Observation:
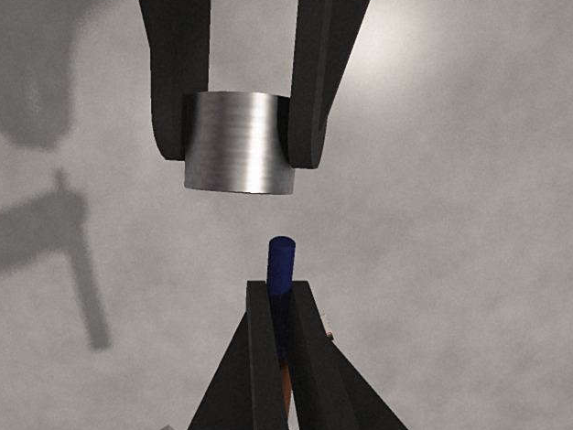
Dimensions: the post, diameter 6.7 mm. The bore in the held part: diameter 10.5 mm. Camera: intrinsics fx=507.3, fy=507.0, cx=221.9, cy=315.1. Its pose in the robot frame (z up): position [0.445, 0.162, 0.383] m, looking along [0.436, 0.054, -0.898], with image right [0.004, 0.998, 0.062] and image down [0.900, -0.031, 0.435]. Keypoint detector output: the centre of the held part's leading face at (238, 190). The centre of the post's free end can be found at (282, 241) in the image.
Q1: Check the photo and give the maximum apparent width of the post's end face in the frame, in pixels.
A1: 23 px

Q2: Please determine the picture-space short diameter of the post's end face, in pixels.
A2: 11 px

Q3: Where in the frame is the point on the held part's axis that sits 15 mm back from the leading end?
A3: (242, 123)

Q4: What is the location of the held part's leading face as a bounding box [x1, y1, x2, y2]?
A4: [184, 187, 292, 194]

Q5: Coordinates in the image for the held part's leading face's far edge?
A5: (240, 189)

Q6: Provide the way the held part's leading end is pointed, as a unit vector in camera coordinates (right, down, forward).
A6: [-0.06, 0.96, 0.28]

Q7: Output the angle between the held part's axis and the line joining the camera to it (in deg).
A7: 88°

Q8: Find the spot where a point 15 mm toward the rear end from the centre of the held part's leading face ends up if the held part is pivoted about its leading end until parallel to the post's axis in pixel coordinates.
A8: (239, 126)

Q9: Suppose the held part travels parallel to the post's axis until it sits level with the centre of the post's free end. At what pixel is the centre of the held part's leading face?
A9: (237, 239)

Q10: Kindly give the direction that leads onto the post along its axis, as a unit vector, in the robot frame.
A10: [0.98, 0.01, -0.21]

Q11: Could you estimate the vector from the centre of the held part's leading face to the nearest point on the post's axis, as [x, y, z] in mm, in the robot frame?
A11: [0.2, 11.2, 1.5]

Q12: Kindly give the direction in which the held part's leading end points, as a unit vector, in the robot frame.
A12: [0.98, -0.07, 0.17]

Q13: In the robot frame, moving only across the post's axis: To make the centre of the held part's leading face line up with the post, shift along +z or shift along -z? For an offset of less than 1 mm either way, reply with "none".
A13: +z

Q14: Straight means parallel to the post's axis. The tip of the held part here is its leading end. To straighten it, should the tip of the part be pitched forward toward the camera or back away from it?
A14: The tip should be pitched back away from the camera.

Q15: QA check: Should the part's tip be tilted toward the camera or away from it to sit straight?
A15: The tip should be tilted 22° away from the camera.
